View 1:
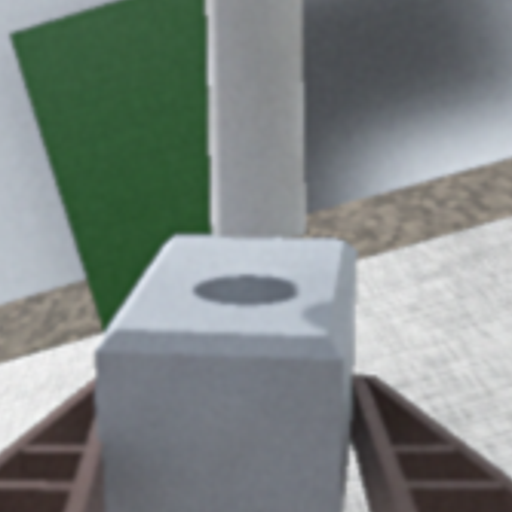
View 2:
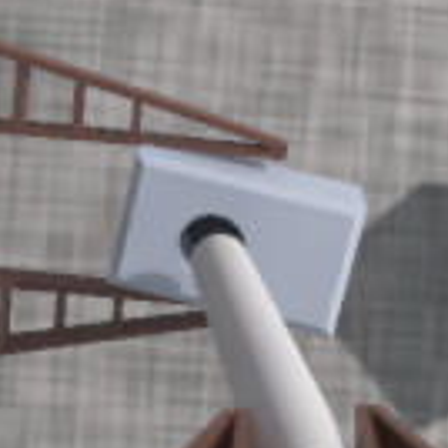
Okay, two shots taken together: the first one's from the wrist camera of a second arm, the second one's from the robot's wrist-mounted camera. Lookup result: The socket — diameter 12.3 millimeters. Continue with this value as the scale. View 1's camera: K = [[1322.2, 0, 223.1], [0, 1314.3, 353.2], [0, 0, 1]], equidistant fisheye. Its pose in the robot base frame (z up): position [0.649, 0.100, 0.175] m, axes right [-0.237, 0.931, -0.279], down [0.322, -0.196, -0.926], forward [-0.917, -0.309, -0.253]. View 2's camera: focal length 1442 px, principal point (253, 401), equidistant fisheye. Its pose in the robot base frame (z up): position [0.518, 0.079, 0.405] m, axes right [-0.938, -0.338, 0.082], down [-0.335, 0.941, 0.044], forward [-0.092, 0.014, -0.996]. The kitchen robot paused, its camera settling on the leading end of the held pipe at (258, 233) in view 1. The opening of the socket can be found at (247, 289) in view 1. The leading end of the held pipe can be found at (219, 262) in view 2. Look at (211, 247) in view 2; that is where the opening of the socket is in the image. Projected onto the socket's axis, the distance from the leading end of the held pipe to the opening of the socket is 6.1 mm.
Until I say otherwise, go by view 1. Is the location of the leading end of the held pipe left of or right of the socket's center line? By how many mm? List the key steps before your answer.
Tip at (258, 233), socket at (247, 289)
Gap along the axis ≈ 6.1 mm
Pushed straight in, it lands at (258, 285)
Its miss has a component of 11.4 px right
Scale that way ≈ 8.91 px/mm
Offset = 11.4 / 8.91 = 1.3 mm
Final answer: 1.3 mm right

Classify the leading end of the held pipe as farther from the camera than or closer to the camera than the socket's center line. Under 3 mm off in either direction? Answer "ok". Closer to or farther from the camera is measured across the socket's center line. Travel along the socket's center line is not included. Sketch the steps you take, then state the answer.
Tip at (258, 233), socket at (247, 289)
Gap along the axis ≈ 6.1 mm
Pushed straight in, it lands at (258, 285)
Its miss has a component of 4.5 px farther from the camera
Scale that way ≈ 2.49 px/mm
Offset = 4.5 / 2.49 = 1.8 mm
Final answer: ok

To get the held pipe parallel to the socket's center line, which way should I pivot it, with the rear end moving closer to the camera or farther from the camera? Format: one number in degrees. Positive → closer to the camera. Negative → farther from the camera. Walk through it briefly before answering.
If it were straight, the held pipe would be seen about 76° from end-on
It's seen about 83° from end-on
Its rear end leans 83 - 76 = 7° farther from the camera, so its tip points closer to the camera
Final answer: 7
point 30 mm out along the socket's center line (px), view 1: (246, 21)
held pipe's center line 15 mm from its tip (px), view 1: (256, 99)
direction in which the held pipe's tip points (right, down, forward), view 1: [0.02, 0.98, 0.21]
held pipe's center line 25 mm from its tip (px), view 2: (233, 296)
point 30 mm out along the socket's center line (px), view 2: (203, 285)
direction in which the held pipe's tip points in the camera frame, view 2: [-0.11, -0.31, 0.95]
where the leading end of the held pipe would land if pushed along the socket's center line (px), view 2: (220, 255)
